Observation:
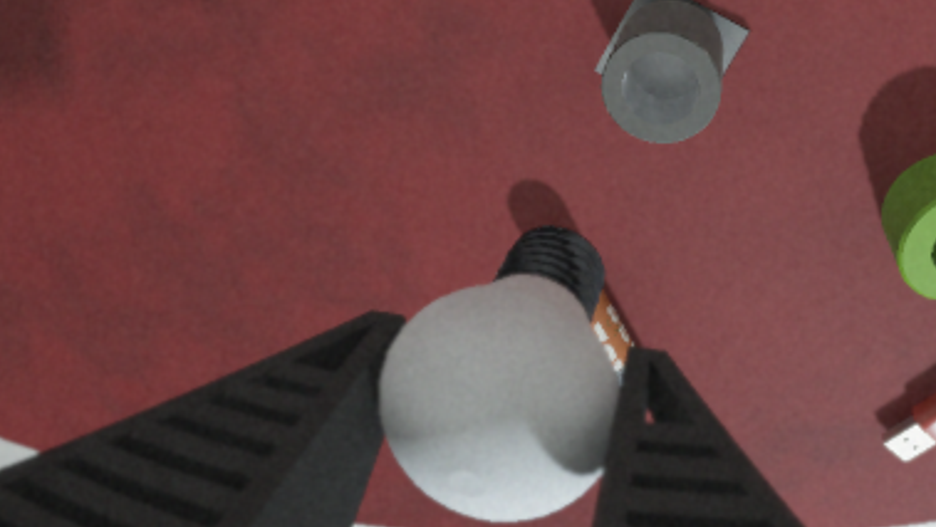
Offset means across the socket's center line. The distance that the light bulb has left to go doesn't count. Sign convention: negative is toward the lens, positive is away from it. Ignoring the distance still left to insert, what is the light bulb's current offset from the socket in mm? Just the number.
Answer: 9

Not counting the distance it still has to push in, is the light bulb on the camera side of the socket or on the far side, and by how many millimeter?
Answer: On the far side, 9 mm.

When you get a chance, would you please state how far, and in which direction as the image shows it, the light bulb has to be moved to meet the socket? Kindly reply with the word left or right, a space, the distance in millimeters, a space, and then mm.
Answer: right 7 mm

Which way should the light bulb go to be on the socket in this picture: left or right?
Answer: right

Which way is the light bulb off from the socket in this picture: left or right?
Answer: left

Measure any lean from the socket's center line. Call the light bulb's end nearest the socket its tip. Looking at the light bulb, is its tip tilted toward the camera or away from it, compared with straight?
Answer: away

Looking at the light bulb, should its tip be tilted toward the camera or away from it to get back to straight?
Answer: toward

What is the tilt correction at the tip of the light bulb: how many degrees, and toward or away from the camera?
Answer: 2° toward the camera
